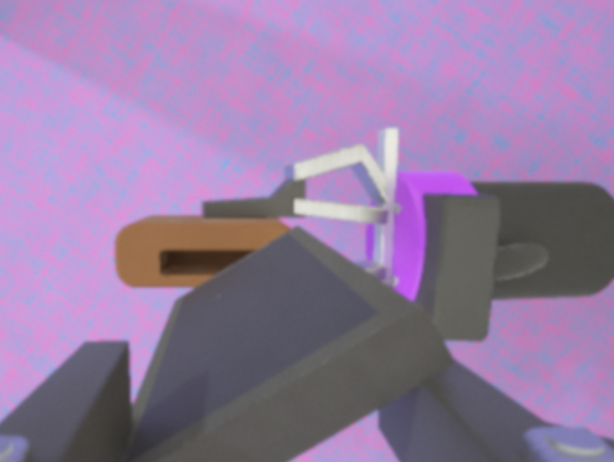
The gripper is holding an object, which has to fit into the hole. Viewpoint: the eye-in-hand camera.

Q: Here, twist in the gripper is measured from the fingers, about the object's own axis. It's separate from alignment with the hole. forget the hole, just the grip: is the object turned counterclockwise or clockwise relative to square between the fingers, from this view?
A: counterclockwise
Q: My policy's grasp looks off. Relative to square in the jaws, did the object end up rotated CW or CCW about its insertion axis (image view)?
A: CCW
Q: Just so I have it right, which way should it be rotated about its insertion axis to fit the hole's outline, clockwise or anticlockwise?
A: Clockwise
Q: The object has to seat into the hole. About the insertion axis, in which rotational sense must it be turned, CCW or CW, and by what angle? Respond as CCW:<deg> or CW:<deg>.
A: CW:31
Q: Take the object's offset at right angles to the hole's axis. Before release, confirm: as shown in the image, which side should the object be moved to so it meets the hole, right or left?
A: Left
